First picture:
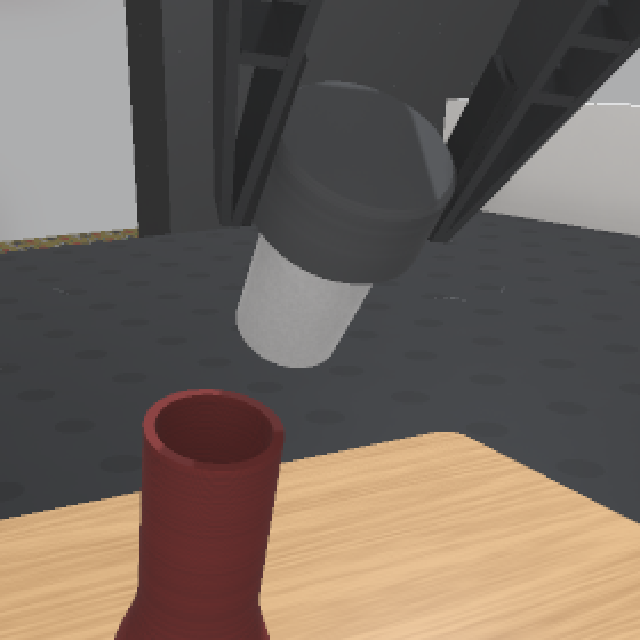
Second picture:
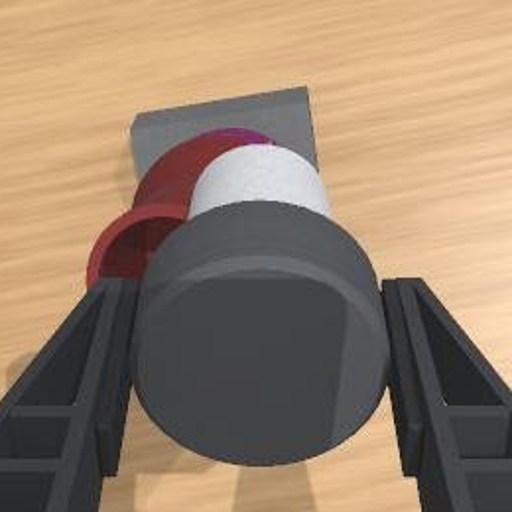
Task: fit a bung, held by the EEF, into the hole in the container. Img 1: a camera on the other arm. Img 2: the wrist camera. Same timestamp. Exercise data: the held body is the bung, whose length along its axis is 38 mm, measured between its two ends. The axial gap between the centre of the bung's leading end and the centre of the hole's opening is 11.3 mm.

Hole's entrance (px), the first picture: [214, 427]
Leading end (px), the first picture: [287, 326]
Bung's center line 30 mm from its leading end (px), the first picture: [347, 189]
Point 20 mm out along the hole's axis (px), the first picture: [224, 321]
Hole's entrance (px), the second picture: [165, 283]
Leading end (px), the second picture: [259, 207]
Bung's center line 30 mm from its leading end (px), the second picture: [259, 330]
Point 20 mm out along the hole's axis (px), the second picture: [139, 313]
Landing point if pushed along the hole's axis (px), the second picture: [266, 197]
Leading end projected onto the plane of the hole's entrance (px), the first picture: [278, 381]
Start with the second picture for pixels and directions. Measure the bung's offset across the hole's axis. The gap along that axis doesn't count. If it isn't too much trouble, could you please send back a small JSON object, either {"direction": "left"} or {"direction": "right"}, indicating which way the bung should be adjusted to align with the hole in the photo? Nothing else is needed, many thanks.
{"direction": "left"}
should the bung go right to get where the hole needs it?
no
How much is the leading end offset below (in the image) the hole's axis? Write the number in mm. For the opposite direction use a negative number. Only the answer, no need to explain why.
-13.3
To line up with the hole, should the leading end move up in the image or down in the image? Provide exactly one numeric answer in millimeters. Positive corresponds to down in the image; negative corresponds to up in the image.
+13.3
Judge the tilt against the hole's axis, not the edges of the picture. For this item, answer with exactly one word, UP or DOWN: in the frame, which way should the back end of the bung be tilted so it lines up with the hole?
UP
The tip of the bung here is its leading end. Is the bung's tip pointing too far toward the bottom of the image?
No
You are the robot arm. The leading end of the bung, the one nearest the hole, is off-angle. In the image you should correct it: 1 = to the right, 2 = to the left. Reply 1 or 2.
1
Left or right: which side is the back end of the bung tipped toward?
Right
